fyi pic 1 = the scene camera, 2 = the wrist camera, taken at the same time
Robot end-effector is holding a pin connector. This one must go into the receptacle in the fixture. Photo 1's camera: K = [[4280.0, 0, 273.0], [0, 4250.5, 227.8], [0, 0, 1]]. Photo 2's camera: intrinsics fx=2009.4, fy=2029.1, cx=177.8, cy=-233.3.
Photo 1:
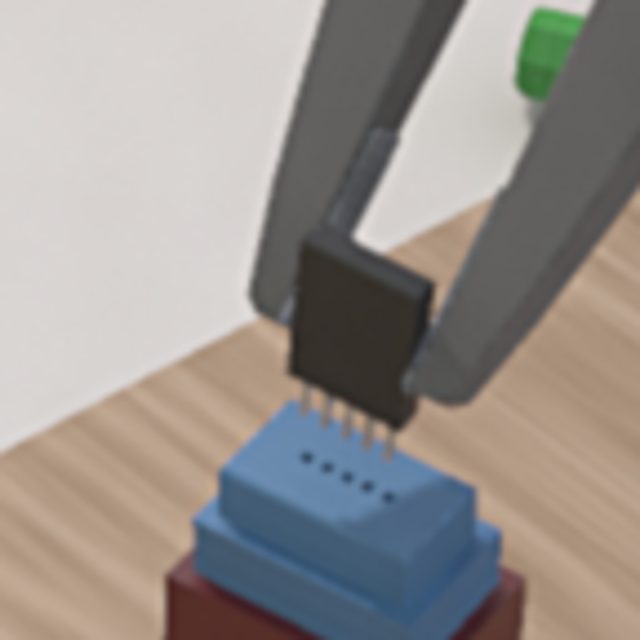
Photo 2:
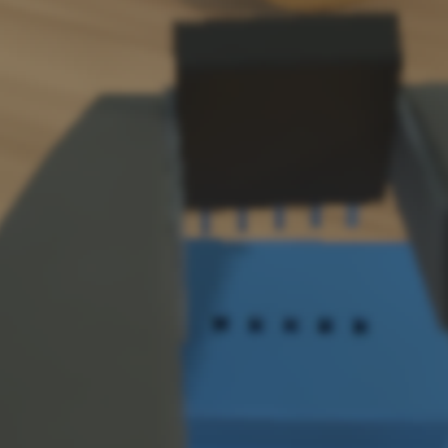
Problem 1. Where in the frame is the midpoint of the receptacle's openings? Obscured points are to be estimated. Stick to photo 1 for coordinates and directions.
[347, 476]
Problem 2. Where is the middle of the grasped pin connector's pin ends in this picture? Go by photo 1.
[345, 436]
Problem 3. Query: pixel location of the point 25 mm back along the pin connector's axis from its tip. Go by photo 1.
[367, 265]
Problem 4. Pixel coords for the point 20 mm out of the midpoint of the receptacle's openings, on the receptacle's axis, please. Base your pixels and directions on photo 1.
[349, 337]
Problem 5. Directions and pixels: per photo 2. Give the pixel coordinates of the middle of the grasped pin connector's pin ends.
[279, 225]
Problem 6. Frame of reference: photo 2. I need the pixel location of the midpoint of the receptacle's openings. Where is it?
[291, 324]
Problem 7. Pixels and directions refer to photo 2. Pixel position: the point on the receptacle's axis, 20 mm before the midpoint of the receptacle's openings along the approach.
[327, 203]
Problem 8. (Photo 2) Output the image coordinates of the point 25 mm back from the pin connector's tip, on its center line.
[286, 45]
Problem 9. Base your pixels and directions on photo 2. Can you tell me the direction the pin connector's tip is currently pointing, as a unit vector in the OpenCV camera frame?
[0.02, 0.61, 0.79]
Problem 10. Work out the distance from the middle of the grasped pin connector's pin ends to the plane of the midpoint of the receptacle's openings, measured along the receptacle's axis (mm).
9.6 mm
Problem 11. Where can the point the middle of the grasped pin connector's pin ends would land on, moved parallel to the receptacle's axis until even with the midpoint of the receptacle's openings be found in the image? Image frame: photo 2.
[264, 282]
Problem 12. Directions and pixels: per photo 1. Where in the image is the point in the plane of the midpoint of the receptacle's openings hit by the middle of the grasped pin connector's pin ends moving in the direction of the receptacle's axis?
[345, 501]
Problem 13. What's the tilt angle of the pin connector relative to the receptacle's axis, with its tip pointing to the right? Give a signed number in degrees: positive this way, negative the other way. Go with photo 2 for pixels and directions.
5
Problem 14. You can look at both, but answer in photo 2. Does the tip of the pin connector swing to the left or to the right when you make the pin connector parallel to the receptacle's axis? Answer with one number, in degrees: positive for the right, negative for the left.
-5
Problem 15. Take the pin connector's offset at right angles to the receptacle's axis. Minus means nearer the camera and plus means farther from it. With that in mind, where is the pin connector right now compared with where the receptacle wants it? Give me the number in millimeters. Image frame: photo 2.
+2.5 mm
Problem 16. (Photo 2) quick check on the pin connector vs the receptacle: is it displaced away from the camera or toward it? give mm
away from the camera, 2.5 mm
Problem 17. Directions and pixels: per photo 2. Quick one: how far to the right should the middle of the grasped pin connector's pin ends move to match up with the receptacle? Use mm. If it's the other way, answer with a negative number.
2.7
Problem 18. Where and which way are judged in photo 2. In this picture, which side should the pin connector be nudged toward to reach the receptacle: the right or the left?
It should be nudged toward the right.
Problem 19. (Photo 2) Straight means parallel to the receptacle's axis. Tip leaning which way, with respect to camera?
Away from the camera.
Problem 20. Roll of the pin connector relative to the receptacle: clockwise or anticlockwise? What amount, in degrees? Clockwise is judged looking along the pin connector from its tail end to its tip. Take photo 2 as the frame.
Anticlockwise, 2 degrees
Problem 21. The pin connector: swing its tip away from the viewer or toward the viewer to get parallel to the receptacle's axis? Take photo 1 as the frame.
Toward
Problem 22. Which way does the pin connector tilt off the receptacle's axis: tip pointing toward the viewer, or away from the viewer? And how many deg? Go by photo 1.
Away, 3 degrees
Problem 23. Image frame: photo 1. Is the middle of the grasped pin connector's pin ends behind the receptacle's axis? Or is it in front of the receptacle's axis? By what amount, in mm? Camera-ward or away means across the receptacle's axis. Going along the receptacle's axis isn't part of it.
In front, 3.7 mm
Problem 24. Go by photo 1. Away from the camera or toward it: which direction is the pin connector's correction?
Away from the camera.
